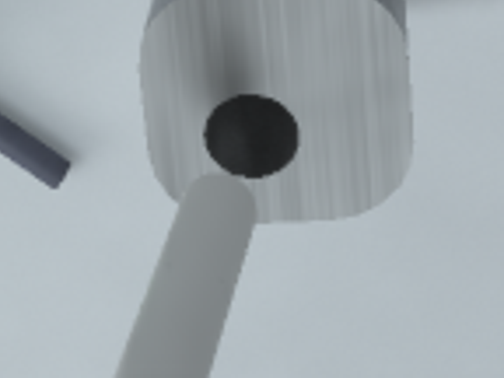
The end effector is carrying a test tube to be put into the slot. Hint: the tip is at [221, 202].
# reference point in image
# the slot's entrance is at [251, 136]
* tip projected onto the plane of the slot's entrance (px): [229, 144]
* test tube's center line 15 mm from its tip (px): [187, 301]
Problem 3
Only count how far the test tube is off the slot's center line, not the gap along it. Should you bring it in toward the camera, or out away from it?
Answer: In toward the camera
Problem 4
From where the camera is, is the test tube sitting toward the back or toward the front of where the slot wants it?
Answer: back
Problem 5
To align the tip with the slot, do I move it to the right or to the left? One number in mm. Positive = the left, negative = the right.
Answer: -3
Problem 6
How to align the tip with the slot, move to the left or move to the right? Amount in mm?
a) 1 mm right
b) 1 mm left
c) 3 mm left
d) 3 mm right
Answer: d
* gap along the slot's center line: 10 mm
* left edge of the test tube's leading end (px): [187, 195]
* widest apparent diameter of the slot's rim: 96 px
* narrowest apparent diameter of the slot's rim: 84 px
